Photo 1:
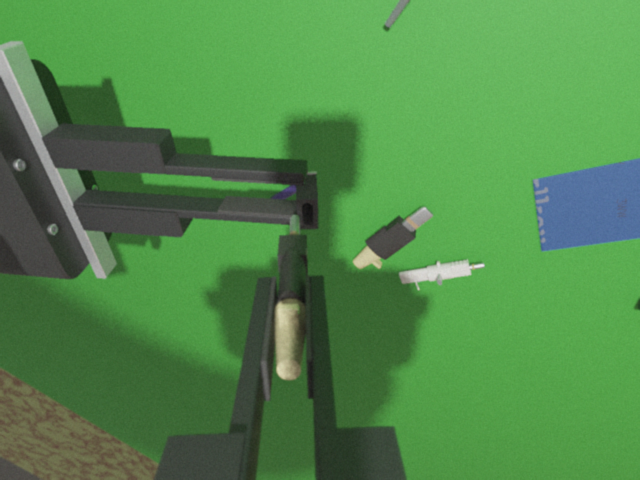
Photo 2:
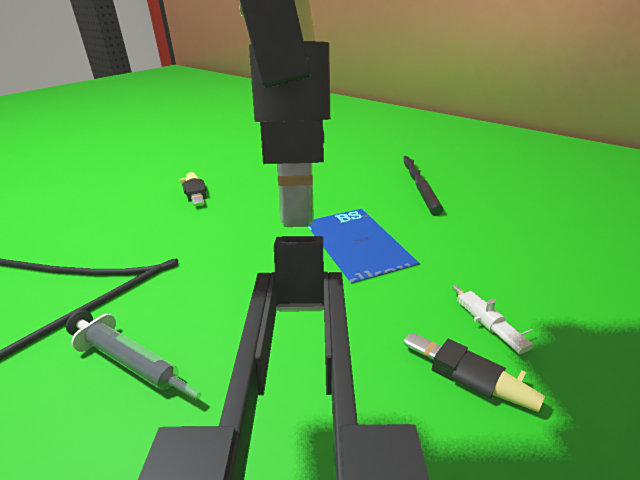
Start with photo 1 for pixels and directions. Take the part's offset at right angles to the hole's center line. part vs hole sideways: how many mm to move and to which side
5 mm, right
